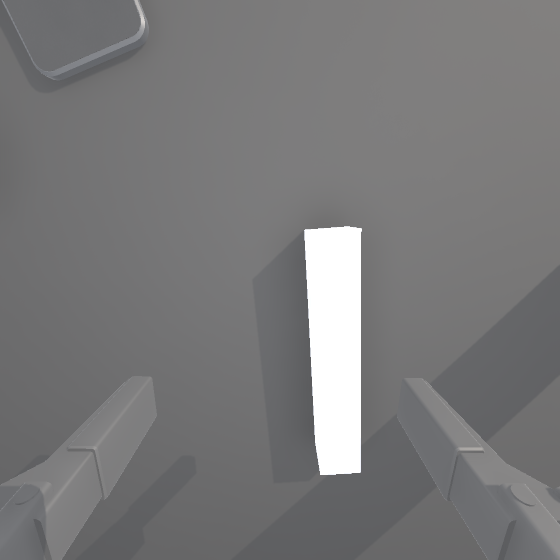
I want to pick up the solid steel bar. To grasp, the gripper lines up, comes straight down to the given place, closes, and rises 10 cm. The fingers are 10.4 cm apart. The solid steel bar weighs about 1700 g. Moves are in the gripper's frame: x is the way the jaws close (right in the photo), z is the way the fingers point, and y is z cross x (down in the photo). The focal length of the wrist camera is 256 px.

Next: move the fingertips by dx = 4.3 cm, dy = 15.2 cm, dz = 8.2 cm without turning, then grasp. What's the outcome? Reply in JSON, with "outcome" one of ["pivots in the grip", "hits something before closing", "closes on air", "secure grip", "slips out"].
{"outcome": "closes on air"}
